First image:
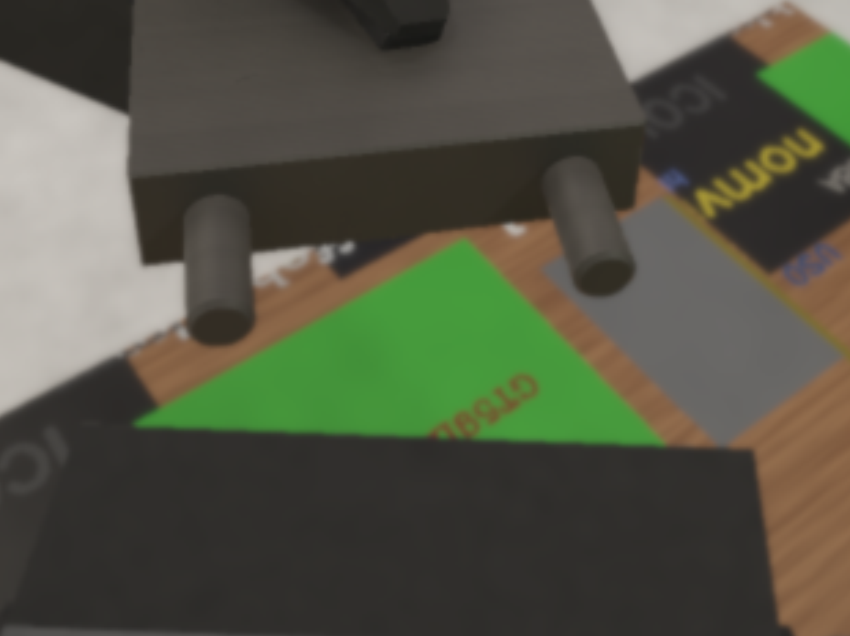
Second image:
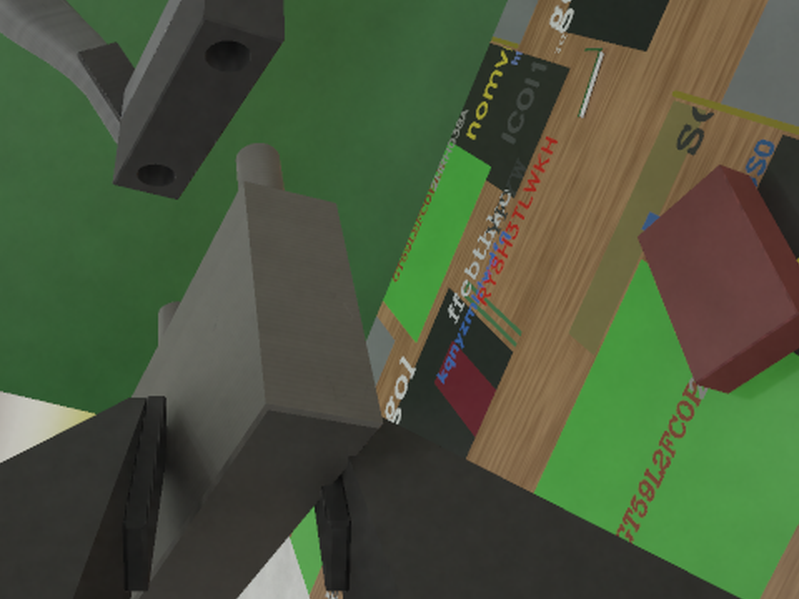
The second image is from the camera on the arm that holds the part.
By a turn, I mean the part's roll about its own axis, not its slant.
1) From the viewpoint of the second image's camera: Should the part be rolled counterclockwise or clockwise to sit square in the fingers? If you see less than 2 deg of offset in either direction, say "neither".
counterclockwise
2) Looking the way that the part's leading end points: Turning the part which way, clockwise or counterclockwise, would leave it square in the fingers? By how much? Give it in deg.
21 deg counterclockwise
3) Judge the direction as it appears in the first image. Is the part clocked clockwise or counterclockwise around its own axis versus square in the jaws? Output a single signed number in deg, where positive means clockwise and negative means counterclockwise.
-21
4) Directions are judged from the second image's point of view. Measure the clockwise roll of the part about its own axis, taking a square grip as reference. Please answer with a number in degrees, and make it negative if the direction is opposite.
21
